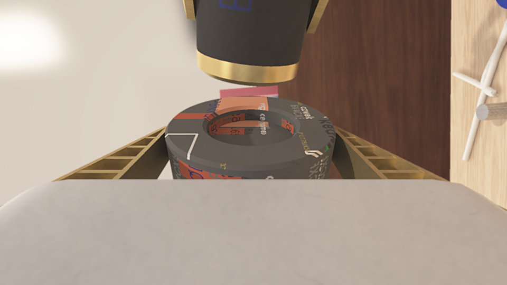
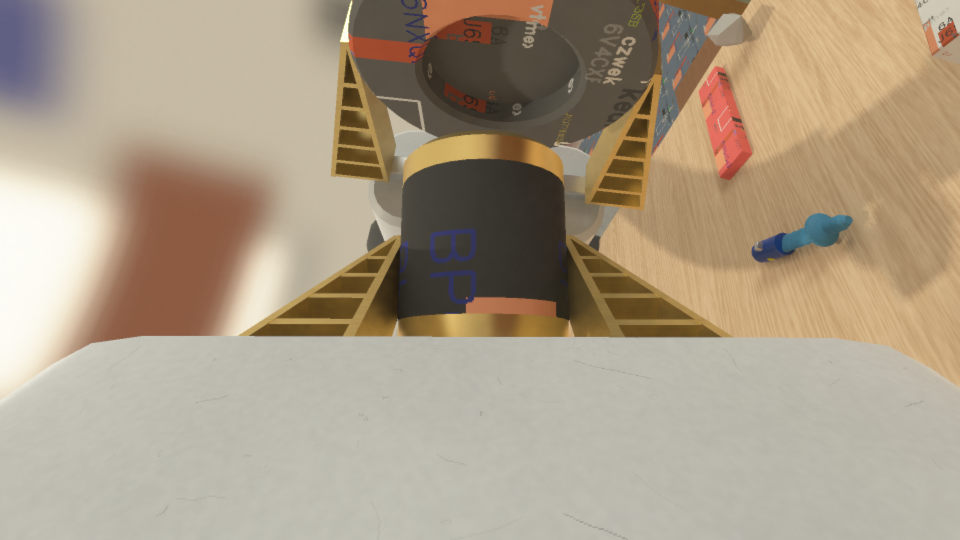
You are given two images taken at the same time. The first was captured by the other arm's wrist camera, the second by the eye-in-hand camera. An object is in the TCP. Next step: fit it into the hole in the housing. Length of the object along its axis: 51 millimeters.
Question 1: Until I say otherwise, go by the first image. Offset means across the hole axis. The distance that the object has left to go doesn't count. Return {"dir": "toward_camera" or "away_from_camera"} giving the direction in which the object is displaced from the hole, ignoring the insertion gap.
{"dir": "toward_camera"}

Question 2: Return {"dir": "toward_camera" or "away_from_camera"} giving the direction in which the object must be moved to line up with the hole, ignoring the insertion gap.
{"dir": "away_from_camera"}

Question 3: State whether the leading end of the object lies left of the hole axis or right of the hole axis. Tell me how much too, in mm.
1.9 mm left

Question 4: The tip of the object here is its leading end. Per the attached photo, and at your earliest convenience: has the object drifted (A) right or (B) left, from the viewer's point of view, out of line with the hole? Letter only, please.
B

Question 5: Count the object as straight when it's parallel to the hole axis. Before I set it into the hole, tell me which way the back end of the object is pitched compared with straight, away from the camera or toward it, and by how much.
Toward the camera by 3°

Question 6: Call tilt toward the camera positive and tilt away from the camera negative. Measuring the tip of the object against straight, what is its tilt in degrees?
-3°

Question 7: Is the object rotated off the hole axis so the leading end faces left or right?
left

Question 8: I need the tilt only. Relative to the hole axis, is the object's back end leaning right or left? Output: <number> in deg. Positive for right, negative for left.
6

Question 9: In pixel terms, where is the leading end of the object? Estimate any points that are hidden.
(246, 71)

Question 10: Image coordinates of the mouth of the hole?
(251, 122)

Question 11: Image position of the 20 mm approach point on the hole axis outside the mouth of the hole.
(251, 79)

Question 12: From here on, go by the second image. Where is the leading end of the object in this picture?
(483, 165)

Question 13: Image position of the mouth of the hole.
(499, 82)

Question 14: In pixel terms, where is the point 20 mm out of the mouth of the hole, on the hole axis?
(492, 148)

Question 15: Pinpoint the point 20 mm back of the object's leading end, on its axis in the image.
(483, 239)

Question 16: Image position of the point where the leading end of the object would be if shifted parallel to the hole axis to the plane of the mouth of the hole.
(492, 85)

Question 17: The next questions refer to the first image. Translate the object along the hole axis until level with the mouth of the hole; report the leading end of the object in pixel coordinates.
(247, 123)
